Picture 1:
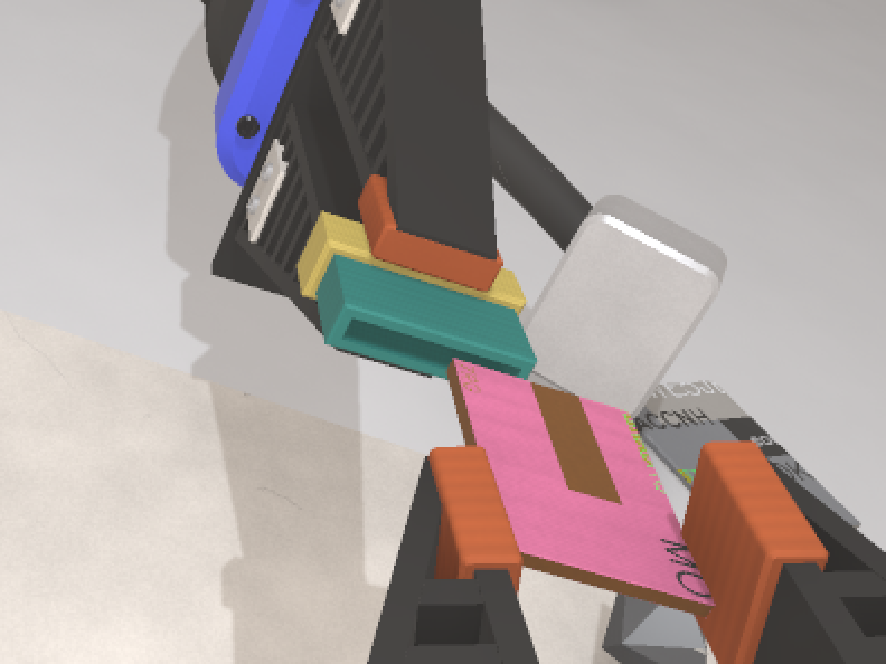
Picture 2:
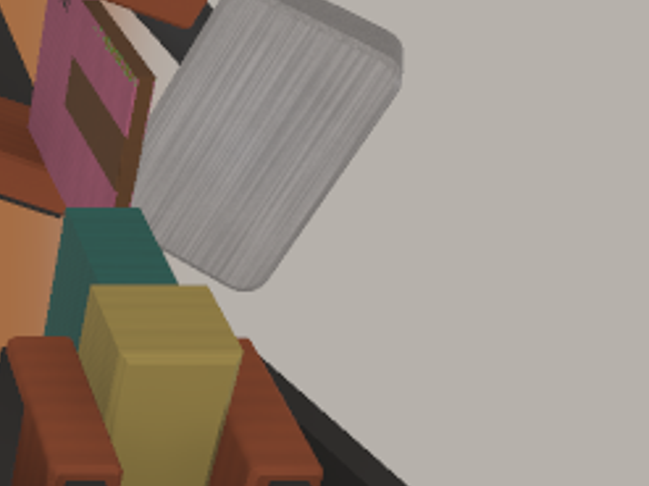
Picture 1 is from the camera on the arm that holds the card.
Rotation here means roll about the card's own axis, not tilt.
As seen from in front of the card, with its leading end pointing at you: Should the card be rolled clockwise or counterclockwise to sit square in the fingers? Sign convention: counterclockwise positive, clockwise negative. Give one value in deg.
-20

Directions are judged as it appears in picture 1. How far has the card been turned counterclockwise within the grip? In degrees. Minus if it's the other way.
-20

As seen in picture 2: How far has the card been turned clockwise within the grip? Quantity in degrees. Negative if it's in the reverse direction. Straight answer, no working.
-20

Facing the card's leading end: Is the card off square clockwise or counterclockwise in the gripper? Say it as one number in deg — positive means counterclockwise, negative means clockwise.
20
